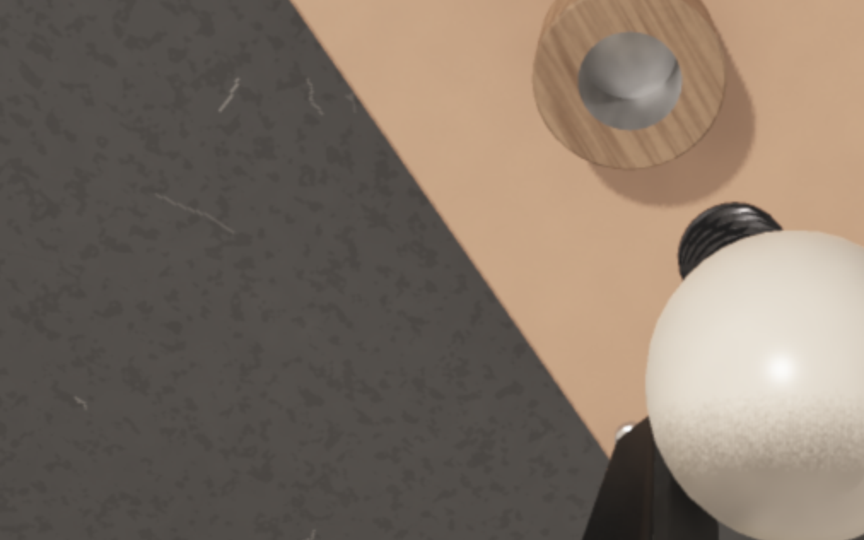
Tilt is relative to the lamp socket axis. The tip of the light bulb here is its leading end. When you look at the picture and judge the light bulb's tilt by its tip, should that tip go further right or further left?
The tip should go further right.

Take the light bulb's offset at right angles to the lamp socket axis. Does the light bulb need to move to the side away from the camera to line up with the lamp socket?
No

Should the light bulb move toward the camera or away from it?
toward

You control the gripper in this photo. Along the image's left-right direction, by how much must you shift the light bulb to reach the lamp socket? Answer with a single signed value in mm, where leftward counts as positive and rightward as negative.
+8.6 mm

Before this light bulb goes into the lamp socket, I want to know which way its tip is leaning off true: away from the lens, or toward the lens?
Away from the lens

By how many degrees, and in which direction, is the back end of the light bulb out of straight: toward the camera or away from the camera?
4°, toward the camera

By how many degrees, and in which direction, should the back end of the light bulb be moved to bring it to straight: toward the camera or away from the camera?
4°, away from the camera
